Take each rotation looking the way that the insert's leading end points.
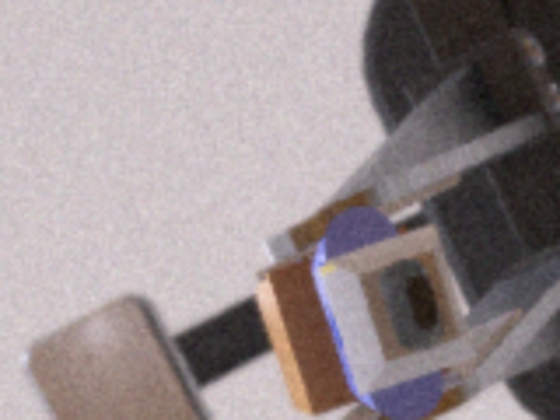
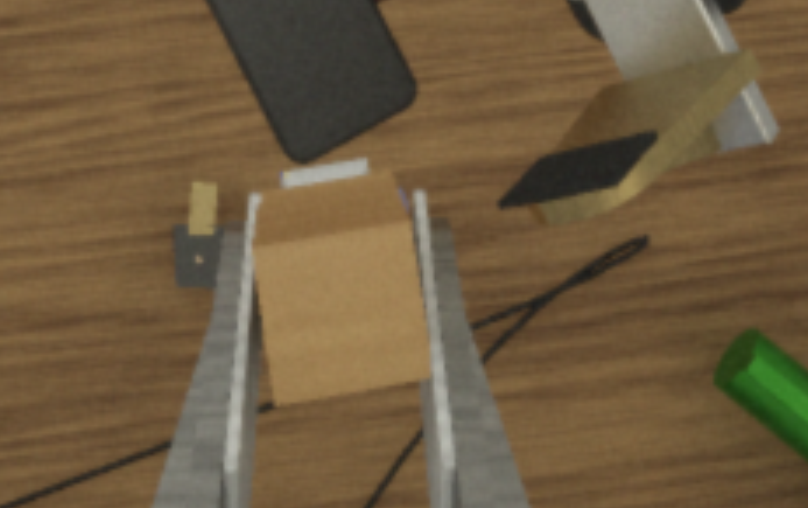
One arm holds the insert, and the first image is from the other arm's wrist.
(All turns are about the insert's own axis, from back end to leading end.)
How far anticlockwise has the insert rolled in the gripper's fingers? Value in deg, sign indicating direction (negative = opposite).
8

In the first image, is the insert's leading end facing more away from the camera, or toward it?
Toward
